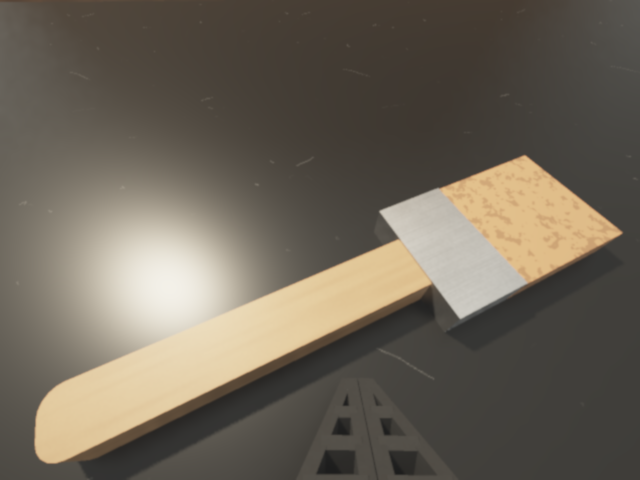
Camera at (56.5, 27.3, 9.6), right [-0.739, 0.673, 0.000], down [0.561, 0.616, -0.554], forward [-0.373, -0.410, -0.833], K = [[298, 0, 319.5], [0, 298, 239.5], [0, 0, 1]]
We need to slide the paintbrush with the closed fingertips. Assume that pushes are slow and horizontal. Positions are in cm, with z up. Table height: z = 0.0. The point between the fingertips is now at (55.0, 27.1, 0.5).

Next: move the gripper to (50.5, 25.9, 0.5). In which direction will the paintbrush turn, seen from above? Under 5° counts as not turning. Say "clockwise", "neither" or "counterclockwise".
neither
